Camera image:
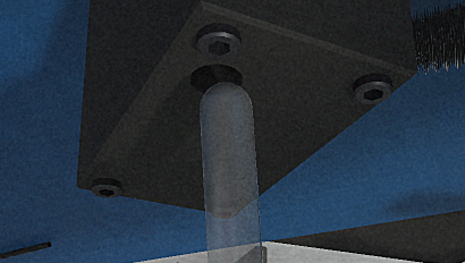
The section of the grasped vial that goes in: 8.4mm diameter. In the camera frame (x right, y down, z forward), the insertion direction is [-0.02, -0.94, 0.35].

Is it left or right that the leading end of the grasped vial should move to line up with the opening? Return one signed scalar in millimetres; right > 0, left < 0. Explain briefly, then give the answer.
Tip at (224,84), opening at (216,80)
Gap along the axis ≈ 4.1 mm
Pushed straight in, it lands at (224,63)
Its miss has a component of 8.1 px right
Scale that way ≈ 6.05 px/mm
Offset = 8.1 / 6.05 = 1.3 mm
Answer: -1.3
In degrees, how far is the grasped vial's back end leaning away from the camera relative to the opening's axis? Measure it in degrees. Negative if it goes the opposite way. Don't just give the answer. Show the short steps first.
If it were straight, the grasped vial would be seen about 56° from end-on
It's seen about 68° from end-on
Its back end leans 68 - 56 = 12° away from the camera, so its tip points towards the camera
Answer: 12
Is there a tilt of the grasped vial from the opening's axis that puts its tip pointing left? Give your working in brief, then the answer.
Tip at (224,84)
20 mm back along its center line: (232,206)
If it were straight, that would be at (225,198)
The difference has a component of 6.5 px right
At about 6.56 px/mm, that's 6.5 / 6.56 = 1.0 mm
Its back end leans asin(1.0 / 20) = 3° that way, so its tip points left
Answer: Yes
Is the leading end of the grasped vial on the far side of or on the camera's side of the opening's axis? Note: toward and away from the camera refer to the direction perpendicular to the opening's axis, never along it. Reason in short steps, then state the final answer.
Tip at (224,84), opening at (216,80)
Gap along the axis ≈ 4.1 mm
Pushed straight in, it lands at (224,63)
Its miss has a component of 16.9 px towards the camera
Scale that way ≈ 3.54 px/mm
Offset = 16.9 / 3.54 = 4.8 mm
Answer: Camera's side
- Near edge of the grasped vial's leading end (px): (224,79)
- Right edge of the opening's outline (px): (242,80)
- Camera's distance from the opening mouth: 11.8 cm
